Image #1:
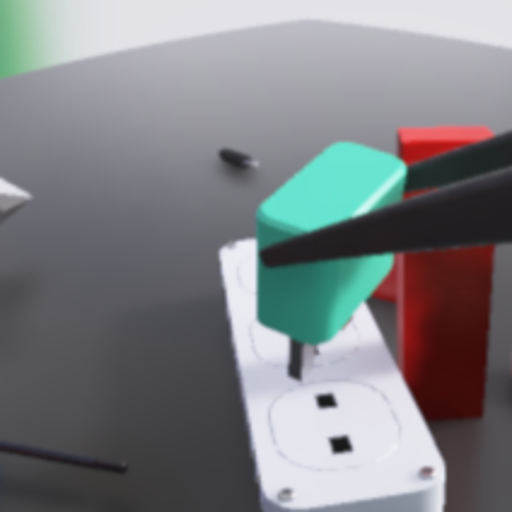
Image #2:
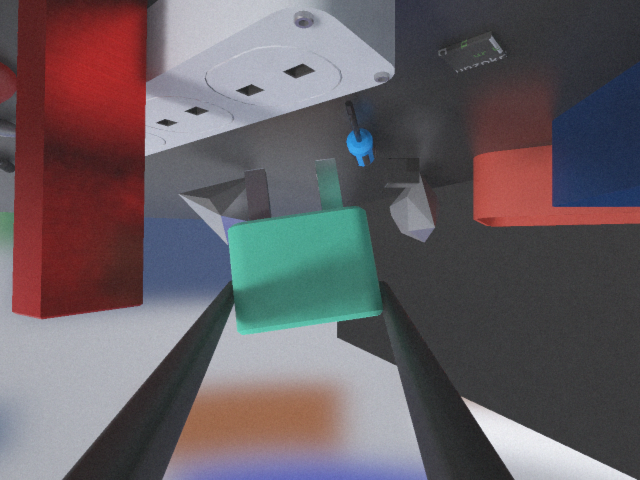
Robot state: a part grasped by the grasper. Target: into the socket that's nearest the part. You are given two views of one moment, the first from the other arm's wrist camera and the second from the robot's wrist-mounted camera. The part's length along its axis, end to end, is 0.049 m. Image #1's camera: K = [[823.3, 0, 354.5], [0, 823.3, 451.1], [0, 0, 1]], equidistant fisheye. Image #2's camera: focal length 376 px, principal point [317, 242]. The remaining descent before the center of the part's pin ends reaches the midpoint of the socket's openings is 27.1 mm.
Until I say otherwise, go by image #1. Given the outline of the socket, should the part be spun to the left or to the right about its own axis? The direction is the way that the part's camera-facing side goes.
right
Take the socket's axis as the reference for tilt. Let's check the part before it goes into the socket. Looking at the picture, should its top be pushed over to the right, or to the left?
Left
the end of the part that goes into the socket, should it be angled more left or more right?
right
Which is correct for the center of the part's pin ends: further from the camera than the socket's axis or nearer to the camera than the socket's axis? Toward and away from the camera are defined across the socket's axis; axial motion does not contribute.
nearer
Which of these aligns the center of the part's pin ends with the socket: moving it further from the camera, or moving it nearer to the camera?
further
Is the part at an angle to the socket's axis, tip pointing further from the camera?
yes
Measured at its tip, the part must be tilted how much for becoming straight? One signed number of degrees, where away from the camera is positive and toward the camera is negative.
-13°
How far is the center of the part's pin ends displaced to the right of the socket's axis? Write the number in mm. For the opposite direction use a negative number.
-2
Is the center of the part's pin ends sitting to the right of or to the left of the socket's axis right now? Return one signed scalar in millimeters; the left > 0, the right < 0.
2
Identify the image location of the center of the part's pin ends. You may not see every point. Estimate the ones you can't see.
[321, 347]
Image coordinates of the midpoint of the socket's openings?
[333, 421]
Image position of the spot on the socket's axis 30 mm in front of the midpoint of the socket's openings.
[328, 327]
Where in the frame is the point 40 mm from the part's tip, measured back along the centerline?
[332, 218]
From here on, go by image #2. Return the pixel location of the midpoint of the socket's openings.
[273, 81]
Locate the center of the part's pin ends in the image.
[290, 166]
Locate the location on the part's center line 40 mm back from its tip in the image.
[307, 292]
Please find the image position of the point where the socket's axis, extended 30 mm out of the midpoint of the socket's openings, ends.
[272, 175]
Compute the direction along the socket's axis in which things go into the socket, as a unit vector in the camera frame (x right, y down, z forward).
[0.01, -1.00, 0.02]
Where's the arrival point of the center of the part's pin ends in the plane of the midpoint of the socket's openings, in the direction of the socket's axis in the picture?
[290, 80]
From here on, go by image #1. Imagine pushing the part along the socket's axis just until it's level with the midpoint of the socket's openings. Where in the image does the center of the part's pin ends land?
[326, 433]
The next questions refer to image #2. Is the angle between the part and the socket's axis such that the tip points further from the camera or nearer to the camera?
further
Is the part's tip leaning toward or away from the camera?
It's leaning away from the camera.
